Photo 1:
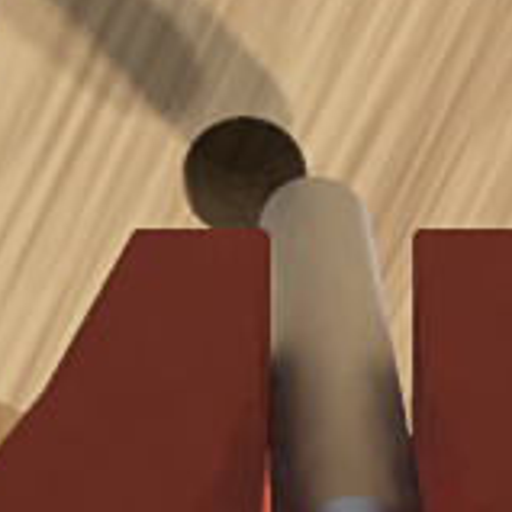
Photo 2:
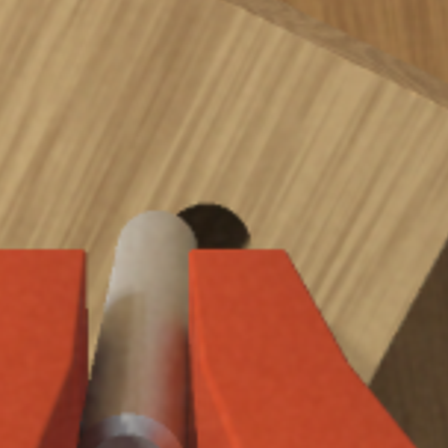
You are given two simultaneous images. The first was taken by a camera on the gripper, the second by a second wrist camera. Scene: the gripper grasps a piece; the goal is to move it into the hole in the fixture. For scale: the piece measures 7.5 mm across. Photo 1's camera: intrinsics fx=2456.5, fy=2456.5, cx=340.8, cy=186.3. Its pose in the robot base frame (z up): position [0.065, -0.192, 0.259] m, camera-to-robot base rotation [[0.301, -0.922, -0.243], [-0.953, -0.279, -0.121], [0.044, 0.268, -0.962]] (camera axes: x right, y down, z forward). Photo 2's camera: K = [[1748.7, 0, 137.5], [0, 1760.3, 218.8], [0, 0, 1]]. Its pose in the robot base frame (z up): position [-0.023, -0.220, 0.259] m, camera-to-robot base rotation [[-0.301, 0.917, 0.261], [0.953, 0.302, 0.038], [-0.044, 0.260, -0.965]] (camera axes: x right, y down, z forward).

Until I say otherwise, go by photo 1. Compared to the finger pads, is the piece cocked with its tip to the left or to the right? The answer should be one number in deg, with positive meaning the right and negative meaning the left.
-3

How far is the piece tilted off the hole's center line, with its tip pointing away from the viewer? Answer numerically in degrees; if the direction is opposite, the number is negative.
-1

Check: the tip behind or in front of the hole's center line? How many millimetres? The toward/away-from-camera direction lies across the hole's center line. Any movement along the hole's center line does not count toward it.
Behind, 2.0 mm

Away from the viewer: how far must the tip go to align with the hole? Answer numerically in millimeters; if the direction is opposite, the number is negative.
-2.0

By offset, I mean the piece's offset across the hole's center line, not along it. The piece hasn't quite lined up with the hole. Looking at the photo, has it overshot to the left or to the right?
It has overshot to the right.
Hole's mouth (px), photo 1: (244, 177)
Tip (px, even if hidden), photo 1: (314, 225)
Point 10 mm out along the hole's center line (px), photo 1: (245, 217)
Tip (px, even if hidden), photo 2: (157, 246)
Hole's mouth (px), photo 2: (206, 246)
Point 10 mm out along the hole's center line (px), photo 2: (205, 276)
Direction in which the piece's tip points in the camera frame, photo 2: [0.04, -0.25, 0.97]
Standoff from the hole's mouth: 6.1 mm
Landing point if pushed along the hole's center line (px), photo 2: (159, 229)
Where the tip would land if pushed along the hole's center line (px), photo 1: (311, 200)
